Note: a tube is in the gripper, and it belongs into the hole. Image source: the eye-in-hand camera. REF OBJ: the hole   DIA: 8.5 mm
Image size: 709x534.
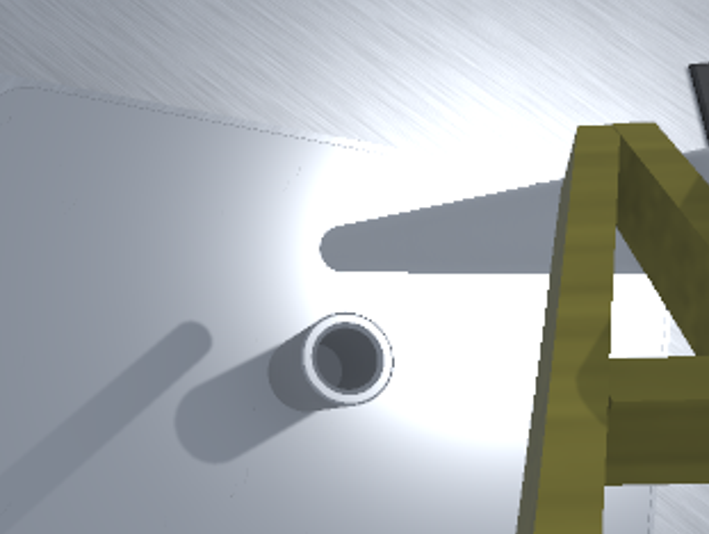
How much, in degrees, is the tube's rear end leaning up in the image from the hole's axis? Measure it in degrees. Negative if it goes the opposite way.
-8.7
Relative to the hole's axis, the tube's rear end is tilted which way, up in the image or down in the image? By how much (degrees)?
Down, 8.7°
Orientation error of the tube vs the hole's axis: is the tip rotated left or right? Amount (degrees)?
Left, 0.6°
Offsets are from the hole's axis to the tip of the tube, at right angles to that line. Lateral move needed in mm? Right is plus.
1 mm
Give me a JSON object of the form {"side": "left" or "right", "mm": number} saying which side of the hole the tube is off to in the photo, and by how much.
{"side": "left", "mm": 1}
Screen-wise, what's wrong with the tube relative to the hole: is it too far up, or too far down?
It's too far up on the screen.
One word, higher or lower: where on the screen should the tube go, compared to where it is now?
lower
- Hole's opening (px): (347, 358)
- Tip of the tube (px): (343, 248)
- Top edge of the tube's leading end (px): (342, 225)
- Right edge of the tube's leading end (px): (367, 248)
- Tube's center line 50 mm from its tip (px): (459, 237)
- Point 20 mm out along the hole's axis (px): (380, 346)
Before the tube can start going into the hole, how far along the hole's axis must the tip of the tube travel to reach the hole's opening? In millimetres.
Hard to tell when looking along the axis: probably 0 to 9 mm. A side view would settle it.
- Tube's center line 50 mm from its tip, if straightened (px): (447, 153)
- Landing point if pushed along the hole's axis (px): (336, 255)
